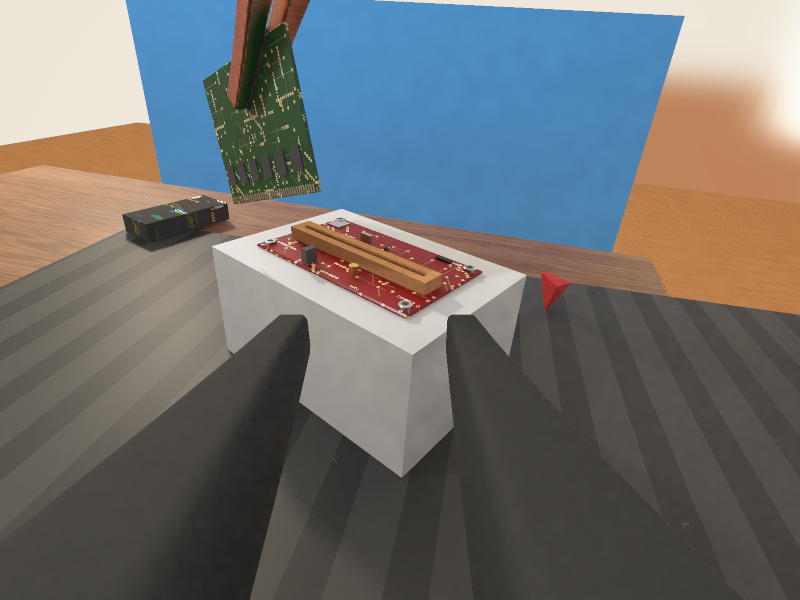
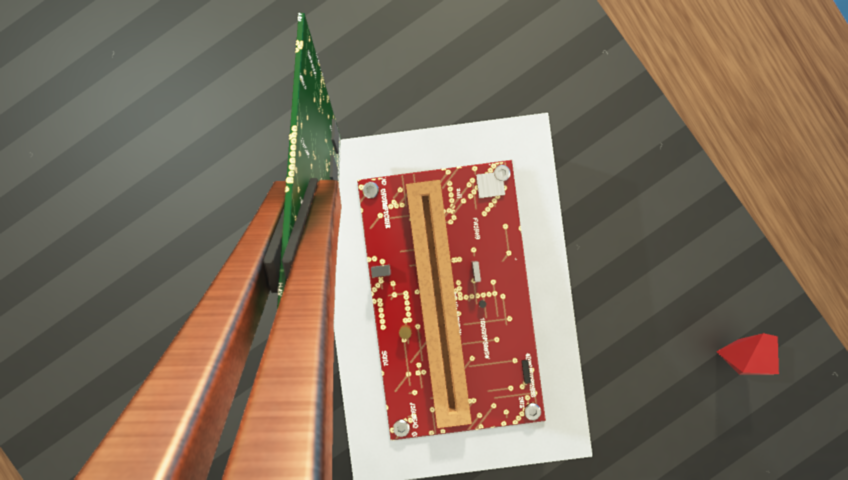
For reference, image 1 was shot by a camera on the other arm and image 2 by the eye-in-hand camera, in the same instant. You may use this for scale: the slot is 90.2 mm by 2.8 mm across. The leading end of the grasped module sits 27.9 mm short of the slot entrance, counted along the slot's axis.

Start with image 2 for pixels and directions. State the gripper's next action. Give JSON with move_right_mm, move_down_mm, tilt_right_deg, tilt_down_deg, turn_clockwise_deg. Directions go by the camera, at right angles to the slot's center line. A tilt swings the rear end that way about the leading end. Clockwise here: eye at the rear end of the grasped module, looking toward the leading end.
{"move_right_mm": 38.2, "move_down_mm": 23.4, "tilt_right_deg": 0, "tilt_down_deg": 19, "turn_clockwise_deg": -6}

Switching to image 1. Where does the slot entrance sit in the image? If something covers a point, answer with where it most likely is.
(359, 247)

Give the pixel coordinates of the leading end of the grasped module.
(271, 198)

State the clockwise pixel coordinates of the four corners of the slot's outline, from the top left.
(305, 226), (309, 225), (424, 273), (421, 274)

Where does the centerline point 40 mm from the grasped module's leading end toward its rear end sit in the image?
(252, 114)

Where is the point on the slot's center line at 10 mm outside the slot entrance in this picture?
(360, 230)

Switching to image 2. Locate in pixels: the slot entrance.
(438, 303)

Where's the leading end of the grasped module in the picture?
(334, 248)

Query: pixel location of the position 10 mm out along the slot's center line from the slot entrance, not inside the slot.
(439, 307)

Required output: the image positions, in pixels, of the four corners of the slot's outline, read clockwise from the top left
(421, 198), (428, 197), (455, 409), (449, 410)

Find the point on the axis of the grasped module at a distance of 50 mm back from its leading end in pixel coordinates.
(305, 191)

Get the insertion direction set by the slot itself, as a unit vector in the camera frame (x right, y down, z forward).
[0.01, 0.00, 1.00]

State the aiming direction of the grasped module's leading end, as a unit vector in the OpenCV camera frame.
[0.01, 0.32, 0.95]

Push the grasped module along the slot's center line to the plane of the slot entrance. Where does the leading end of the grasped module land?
(346, 247)

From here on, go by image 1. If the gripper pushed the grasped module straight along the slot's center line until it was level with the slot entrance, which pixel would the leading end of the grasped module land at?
(275, 250)
